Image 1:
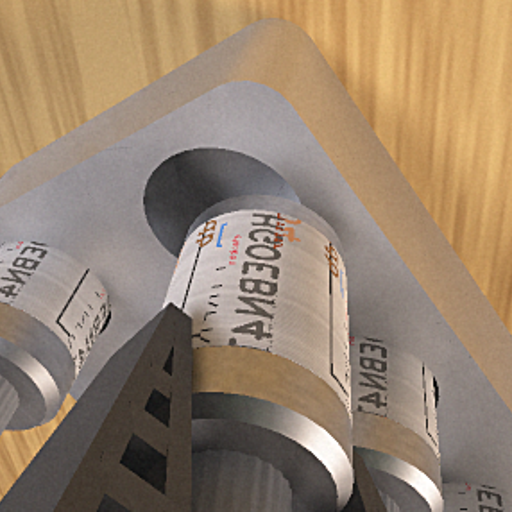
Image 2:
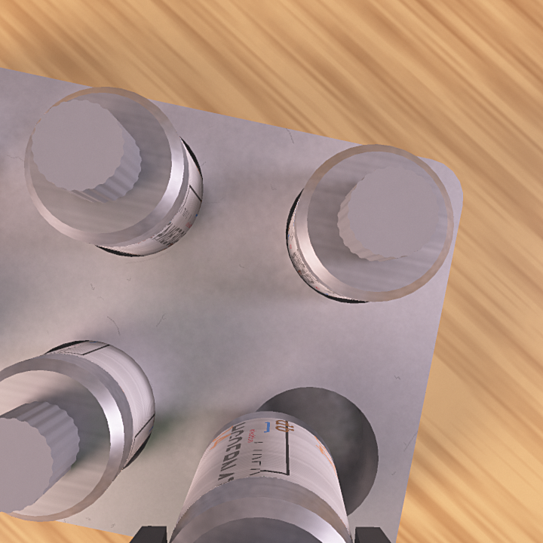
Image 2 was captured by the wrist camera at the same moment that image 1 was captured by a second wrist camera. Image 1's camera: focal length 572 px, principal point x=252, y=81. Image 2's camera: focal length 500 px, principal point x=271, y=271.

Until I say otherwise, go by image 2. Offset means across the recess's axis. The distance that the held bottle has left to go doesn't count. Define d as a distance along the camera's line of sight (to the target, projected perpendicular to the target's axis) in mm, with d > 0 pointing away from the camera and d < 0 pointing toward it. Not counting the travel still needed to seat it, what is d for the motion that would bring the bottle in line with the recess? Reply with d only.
-1.5
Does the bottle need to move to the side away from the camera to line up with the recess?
No
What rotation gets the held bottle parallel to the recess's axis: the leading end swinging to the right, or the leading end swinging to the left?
left
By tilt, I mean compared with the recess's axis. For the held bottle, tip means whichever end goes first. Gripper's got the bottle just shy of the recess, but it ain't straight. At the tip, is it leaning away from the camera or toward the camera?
Toward
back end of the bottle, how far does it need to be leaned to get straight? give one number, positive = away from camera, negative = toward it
-4°
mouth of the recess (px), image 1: x=222, y=217
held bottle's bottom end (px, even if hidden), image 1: x=264, y=253
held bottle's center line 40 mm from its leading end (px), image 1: x=234, y=461
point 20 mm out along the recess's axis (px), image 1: x=194, y=294
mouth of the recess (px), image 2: x=308, y=457
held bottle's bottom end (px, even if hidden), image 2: x=267, y=474
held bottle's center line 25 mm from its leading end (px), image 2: x=263, y=536
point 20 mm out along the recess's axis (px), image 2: x=317, y=491
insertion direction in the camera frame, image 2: [-0.01, 0.03, 1.00]
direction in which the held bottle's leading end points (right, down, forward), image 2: [0.02, -0.05, 1.00]
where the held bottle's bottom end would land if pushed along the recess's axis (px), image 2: x=267, y=469
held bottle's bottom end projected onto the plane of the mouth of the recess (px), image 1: x=267, y=241
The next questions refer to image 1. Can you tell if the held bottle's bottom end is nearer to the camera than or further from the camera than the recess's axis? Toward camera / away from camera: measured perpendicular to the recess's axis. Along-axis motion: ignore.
further
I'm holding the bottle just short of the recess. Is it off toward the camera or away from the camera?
It's off away from the camera.
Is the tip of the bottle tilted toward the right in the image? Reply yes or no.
no
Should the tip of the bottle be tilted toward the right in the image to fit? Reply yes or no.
yes
